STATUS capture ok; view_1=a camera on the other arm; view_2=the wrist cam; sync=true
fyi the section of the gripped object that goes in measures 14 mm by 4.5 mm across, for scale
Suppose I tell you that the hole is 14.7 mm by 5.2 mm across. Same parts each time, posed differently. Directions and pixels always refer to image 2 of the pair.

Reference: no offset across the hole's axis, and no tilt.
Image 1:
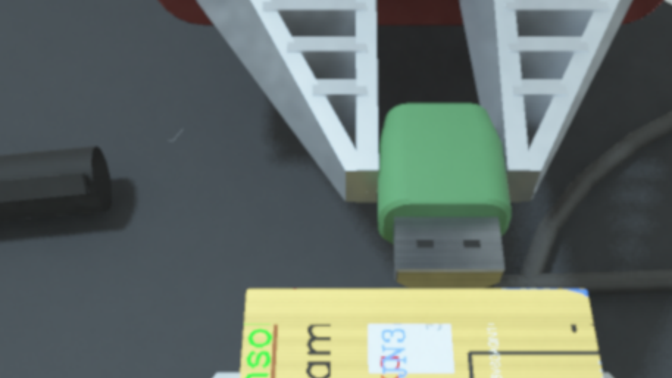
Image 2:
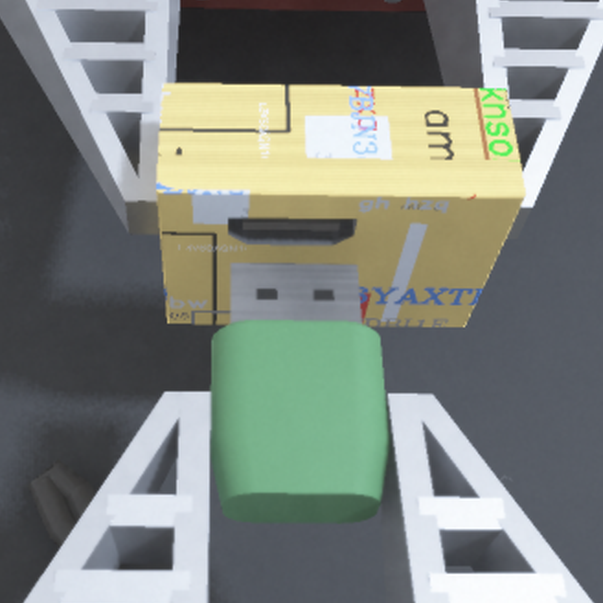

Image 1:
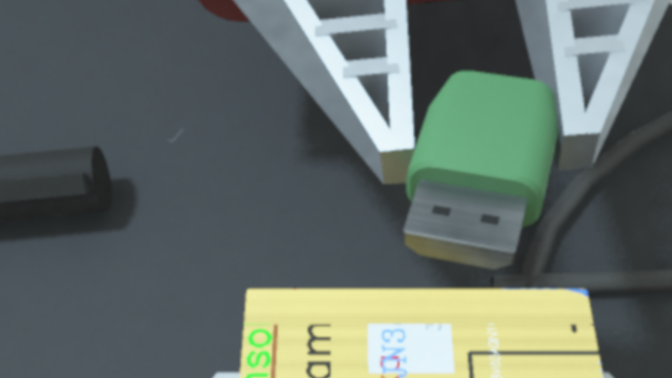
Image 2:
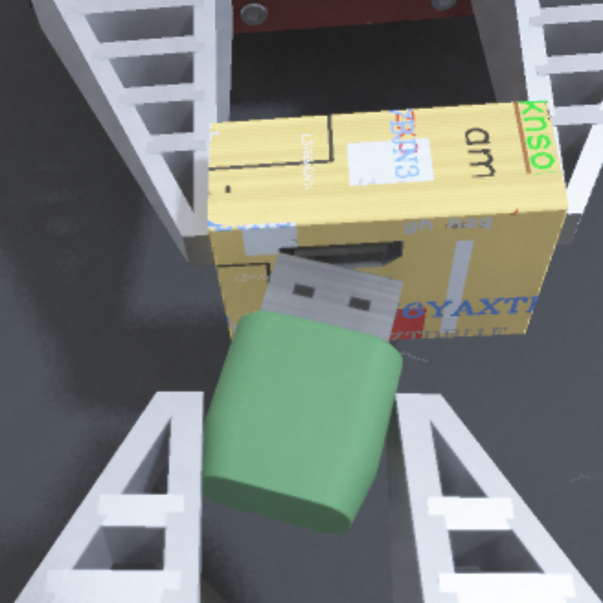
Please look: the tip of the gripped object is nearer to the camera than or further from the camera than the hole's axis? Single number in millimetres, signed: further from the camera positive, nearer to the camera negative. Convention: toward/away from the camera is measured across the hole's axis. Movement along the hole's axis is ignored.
-5.4
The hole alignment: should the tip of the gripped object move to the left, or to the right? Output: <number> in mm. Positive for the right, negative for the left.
0.3
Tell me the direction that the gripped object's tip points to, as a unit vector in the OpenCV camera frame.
[0.28, -0.85, 0.44]
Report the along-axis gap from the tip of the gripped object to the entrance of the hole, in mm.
6.3

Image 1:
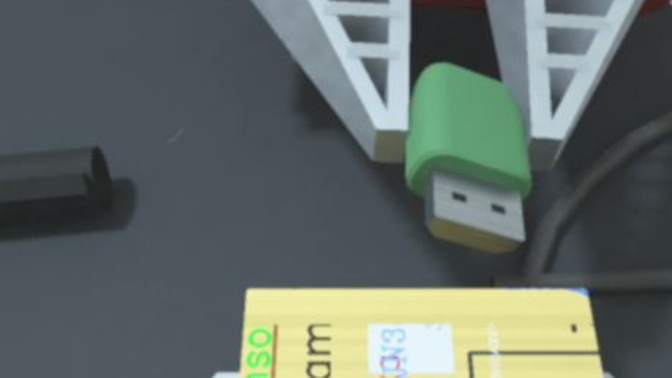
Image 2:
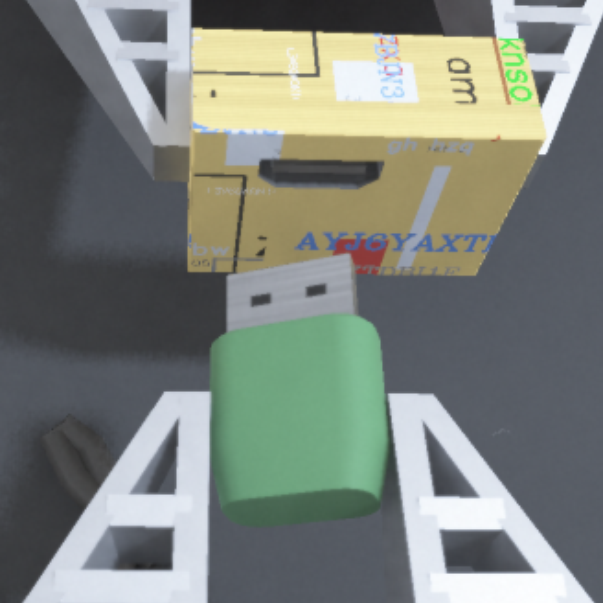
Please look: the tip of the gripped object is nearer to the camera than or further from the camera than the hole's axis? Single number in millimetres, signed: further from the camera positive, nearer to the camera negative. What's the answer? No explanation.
0.3
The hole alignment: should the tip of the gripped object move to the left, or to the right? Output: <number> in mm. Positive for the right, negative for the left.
4.0
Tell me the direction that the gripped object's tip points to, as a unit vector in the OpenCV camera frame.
[0.00, -0.88, 0.48]
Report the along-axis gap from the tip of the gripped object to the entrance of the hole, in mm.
13.6
